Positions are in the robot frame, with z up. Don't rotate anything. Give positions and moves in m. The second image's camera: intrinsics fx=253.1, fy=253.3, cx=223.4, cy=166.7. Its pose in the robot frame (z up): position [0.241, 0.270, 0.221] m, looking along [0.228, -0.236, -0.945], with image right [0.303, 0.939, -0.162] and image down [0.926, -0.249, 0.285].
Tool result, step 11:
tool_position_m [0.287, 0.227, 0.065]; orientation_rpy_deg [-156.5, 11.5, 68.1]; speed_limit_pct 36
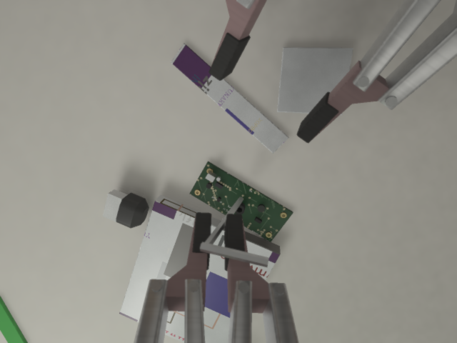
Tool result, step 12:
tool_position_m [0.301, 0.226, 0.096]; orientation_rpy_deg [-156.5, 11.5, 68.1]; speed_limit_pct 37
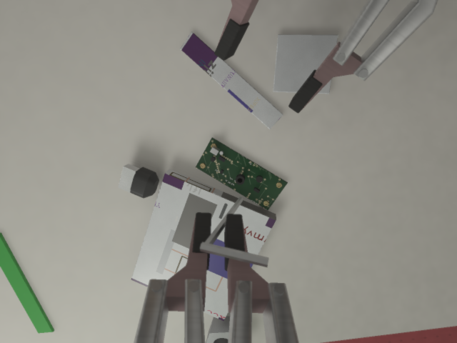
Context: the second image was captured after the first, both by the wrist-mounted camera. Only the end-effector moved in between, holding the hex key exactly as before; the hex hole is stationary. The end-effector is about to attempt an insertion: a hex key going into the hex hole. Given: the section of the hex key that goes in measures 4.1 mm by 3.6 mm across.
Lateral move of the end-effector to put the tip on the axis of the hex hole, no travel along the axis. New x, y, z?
[0.298, 0.222, 0.096]
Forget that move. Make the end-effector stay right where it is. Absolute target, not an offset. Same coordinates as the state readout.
[0.301, 0.226, 0.096]
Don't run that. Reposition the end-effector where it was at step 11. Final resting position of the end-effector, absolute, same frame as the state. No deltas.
[0.287, 0.227, 0.065]
